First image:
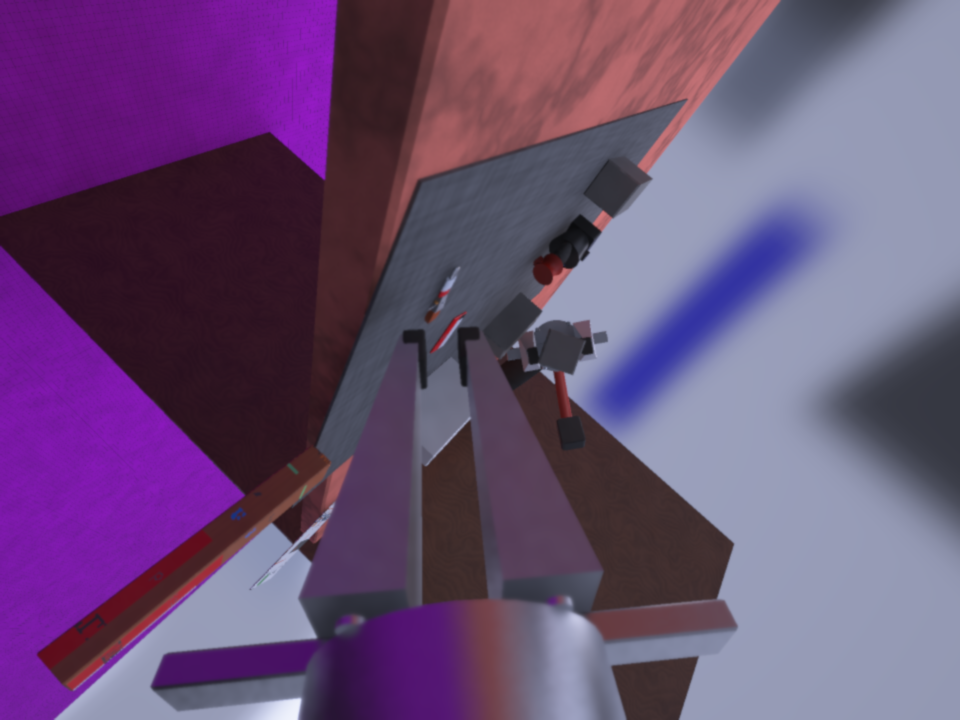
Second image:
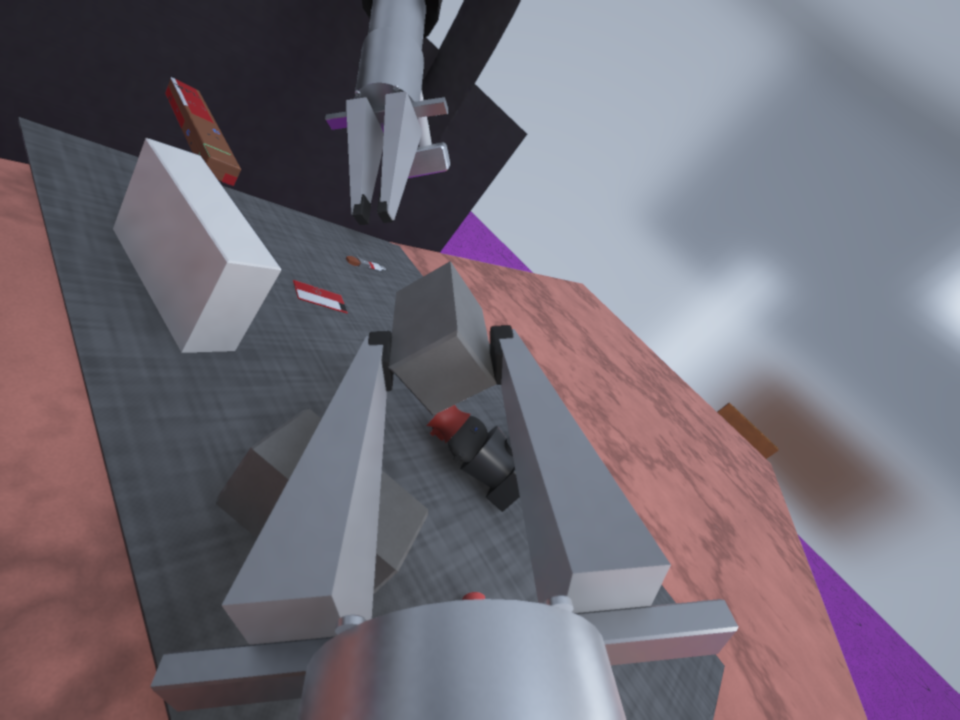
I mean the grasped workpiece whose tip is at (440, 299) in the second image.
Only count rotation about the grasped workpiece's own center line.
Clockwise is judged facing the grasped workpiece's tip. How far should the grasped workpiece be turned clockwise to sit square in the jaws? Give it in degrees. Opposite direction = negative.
-30
